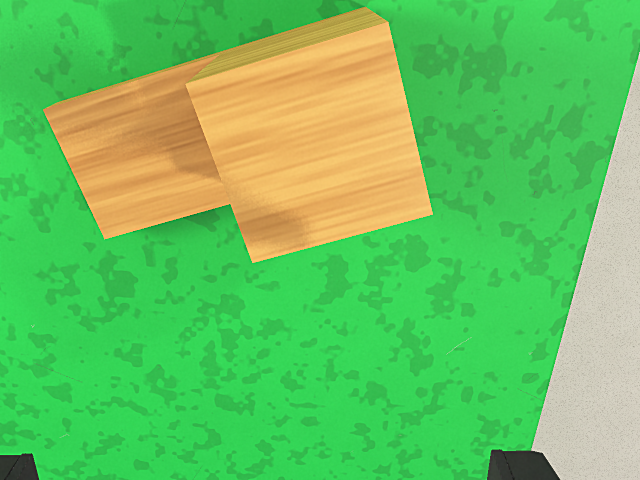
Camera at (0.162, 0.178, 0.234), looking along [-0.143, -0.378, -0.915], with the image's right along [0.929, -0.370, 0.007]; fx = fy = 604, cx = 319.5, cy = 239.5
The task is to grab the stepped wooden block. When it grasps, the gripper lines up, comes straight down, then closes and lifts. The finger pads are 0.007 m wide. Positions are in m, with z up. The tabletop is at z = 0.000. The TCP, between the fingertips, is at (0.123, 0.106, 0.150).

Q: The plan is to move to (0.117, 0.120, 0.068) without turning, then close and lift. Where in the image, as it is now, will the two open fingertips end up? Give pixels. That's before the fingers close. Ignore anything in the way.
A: (111, 232) and (386, 230)

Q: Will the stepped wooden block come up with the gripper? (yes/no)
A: no

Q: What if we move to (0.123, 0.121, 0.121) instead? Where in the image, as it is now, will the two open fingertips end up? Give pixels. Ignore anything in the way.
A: (55, 317) and (434, 315)

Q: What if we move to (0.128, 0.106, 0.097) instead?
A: (142, 309) and (457, 307)
